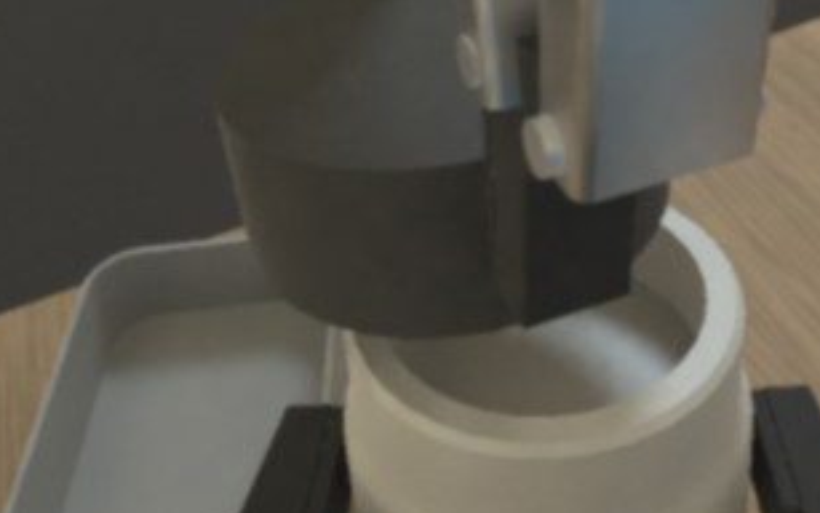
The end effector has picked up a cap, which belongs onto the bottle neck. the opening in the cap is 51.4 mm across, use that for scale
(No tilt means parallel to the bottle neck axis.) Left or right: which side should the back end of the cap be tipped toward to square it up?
Right
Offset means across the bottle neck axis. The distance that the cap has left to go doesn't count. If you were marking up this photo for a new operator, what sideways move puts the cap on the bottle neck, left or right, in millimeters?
Right, 9.9 mm
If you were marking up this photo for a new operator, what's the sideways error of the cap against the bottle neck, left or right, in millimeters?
Left, 9.9 mm
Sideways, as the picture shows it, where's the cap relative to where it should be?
Too far left
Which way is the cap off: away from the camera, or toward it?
away
